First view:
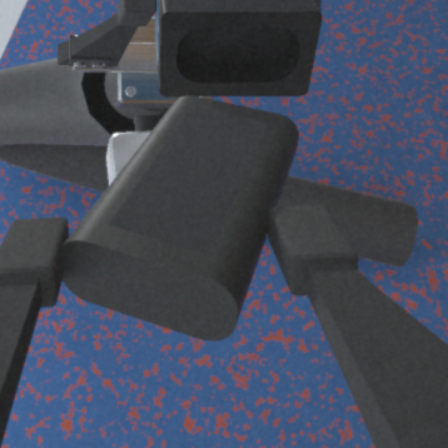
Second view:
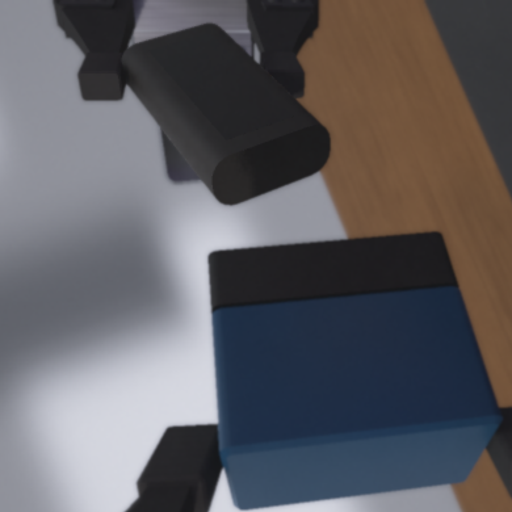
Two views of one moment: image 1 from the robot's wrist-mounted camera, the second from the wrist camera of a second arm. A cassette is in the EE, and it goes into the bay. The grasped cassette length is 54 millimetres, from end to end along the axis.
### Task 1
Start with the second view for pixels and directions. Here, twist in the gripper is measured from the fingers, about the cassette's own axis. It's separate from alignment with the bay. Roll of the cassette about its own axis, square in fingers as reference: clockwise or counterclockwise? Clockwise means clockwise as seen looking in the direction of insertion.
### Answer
clockwise
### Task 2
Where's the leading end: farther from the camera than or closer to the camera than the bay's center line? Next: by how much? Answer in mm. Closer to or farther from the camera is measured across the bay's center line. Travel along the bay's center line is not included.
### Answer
0.8 mm closer
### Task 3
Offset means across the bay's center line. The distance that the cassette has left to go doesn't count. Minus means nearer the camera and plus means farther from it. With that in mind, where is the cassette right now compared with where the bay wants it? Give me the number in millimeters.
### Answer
-0.8 mm
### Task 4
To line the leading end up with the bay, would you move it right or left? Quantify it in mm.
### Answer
6.3 mm right
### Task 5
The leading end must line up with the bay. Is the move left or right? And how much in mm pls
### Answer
6.3 mm right
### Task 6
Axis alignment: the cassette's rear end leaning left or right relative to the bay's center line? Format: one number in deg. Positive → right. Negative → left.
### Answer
-23
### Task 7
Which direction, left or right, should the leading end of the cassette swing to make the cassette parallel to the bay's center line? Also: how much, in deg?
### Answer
23° left
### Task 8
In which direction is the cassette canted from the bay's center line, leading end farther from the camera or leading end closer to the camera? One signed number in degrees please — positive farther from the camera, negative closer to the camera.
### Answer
-2
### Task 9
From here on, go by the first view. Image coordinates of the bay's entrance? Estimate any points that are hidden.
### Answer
(237, 56)
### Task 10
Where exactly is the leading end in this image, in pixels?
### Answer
(232, 130)
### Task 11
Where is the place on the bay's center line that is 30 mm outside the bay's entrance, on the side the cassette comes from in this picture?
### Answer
(256, 117)
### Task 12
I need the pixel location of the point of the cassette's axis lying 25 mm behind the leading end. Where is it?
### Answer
(199, 189)
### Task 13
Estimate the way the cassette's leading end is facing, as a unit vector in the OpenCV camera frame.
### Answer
[0.37, -0.48, 0.80]
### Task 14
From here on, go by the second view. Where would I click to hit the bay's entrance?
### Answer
(325, 286)
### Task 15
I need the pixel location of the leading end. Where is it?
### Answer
(273, 165)
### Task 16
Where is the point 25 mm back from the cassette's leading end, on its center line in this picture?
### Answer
(224, 111)
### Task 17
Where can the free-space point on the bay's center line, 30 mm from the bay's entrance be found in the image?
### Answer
(305, 179)
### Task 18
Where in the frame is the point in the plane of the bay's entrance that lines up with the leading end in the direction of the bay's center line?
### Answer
(292, 289)
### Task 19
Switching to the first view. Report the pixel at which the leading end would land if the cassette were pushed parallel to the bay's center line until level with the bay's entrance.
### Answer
(214, 56)
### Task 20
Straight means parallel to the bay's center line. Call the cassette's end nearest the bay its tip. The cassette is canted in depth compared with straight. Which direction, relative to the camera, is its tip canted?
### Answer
Away from the camera
